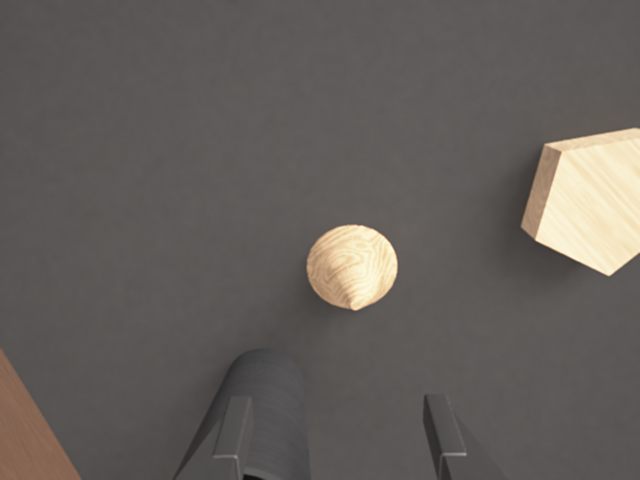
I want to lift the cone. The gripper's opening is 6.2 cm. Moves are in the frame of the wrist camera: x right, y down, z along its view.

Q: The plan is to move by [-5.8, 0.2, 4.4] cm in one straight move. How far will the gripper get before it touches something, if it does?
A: All the way
